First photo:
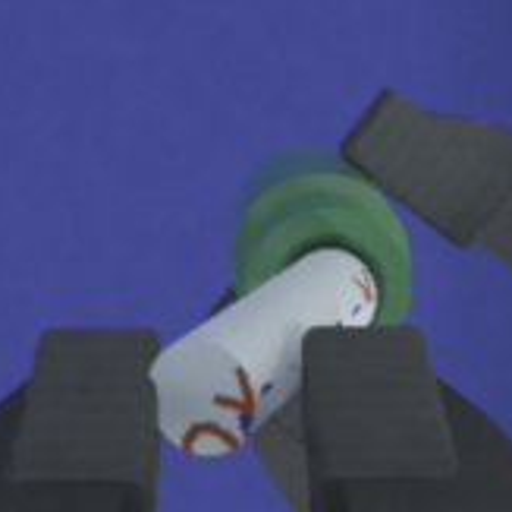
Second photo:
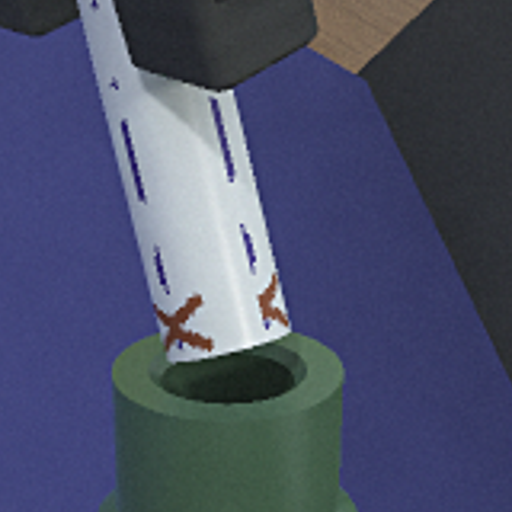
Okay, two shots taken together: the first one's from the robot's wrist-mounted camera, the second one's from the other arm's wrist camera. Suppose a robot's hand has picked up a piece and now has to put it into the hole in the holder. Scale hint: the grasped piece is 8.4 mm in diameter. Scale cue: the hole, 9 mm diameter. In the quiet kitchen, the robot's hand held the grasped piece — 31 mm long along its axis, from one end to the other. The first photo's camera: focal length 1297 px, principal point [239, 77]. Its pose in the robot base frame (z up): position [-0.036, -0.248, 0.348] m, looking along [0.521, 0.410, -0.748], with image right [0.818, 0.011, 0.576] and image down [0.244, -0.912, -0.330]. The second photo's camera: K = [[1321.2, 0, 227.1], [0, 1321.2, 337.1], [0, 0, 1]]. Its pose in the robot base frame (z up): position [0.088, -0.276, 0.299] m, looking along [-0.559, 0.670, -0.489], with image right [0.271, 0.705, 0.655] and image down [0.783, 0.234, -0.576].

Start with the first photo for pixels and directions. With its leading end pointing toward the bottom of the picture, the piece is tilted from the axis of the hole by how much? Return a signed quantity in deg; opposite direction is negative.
-1
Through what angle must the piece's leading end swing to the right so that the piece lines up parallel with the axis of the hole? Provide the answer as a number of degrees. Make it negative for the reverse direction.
-22
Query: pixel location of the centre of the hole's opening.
[329, 289]
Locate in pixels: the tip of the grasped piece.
[332, 294]
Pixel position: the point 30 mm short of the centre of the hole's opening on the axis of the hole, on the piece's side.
[360, 391]
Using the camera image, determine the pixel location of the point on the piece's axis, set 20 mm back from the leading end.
[255, 354]
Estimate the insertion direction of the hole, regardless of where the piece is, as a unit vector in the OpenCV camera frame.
[-0.01, -0.08, 1.00]
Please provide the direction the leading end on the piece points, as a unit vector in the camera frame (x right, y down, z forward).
[0.37, -0.09, 0.92]
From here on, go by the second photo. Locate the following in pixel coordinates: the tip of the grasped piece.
[229, 345]
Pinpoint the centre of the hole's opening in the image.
[227, 368]
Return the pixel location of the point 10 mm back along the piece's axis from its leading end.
[192, 198]
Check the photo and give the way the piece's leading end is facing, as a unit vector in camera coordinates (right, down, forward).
[0.24, 0.97, 0.10]
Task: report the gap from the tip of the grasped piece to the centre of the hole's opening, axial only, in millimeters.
2
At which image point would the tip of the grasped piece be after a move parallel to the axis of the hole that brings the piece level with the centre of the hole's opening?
[229, 369]
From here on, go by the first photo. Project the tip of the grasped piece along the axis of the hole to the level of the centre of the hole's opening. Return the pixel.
[330, 289]
